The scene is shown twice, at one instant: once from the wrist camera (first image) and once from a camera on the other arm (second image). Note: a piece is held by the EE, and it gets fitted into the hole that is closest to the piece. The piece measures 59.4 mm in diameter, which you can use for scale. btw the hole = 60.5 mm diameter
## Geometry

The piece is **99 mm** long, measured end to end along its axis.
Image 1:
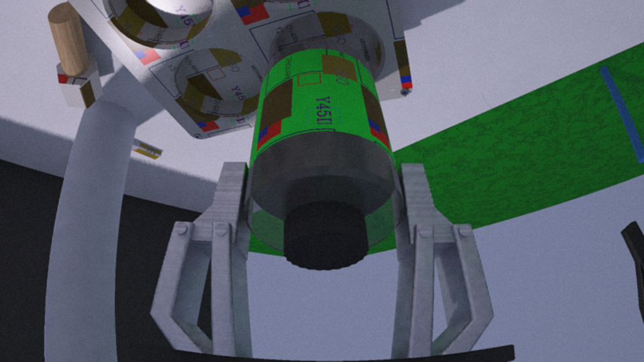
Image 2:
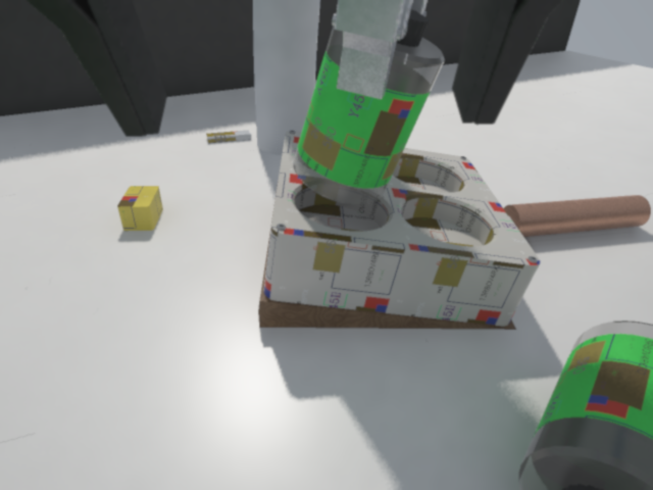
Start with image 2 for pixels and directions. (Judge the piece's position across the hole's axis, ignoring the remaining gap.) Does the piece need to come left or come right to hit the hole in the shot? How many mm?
Right, 6 mm
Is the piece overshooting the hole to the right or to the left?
left
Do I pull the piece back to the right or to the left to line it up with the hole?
right
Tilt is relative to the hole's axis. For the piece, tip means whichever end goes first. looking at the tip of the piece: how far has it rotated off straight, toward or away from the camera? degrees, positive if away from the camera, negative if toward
+4.2°
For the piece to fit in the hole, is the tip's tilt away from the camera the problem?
Yes
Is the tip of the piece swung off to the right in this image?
No.
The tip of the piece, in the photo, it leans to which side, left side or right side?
left
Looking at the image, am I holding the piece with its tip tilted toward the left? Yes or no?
Yes
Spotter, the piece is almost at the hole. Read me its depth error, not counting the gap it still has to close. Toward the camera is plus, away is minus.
-6 mm
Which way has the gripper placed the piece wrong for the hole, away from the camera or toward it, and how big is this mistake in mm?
Away from the camera, 6 mm.
